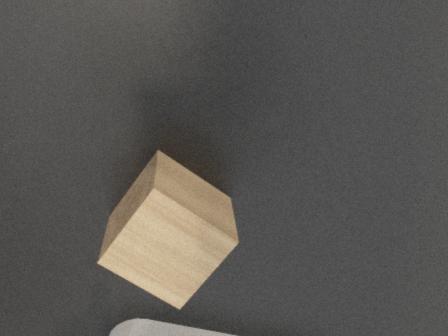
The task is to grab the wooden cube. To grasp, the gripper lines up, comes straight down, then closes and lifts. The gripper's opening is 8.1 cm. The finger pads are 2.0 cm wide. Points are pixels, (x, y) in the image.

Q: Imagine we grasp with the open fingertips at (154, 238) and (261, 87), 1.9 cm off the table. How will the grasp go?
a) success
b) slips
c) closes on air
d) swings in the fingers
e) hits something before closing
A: e
